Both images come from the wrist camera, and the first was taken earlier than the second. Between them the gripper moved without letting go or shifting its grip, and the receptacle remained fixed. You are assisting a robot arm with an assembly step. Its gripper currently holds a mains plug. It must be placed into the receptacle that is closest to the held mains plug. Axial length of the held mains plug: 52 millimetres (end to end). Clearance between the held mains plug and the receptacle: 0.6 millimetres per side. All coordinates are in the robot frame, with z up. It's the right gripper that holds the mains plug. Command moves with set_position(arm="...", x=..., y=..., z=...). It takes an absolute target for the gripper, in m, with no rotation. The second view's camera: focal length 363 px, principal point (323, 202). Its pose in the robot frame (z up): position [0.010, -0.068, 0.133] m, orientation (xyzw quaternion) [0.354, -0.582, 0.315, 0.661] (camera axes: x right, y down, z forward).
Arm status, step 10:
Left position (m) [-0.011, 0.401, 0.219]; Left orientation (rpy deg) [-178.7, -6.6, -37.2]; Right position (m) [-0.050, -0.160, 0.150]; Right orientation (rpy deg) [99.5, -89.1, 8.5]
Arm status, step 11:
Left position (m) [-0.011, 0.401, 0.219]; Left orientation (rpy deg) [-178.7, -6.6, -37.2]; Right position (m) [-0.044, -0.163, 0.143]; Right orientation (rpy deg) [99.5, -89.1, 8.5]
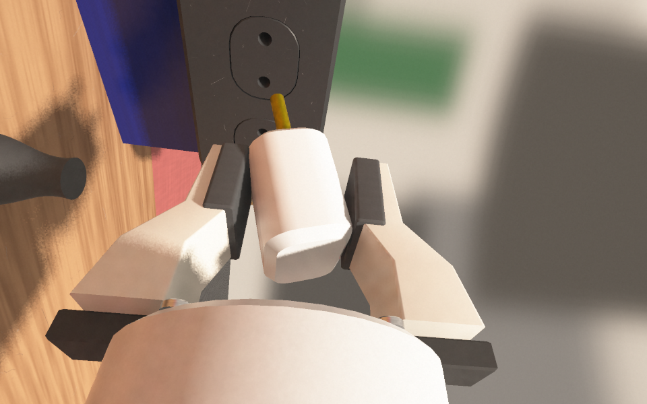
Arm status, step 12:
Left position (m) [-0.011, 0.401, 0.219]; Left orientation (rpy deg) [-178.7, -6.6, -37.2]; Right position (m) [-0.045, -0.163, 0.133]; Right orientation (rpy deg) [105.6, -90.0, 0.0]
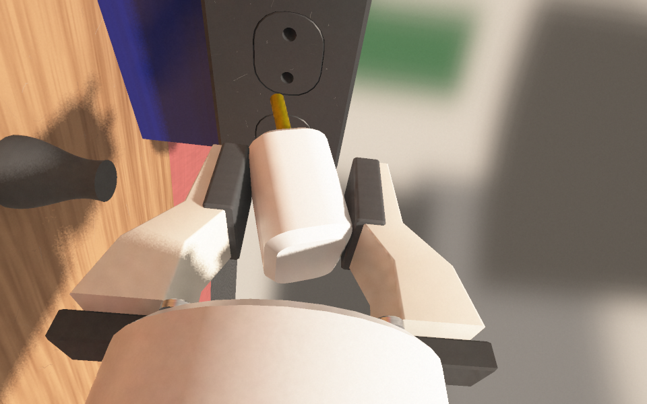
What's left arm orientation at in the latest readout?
[-178.7, -6.6, -37.2]
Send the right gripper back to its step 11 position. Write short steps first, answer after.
Now at [-0.045, -0.163, 0.133]
Move by [0.001, 0.000, 0.010]
x: -0.045 + 0.001 = -0.044
y: -0.163 + 0.000 = -0.163
z: 0.133 + 0.010 = 0.143
So: set_position(arm="right", x=-0.044, y=-0.163, z=0.143)
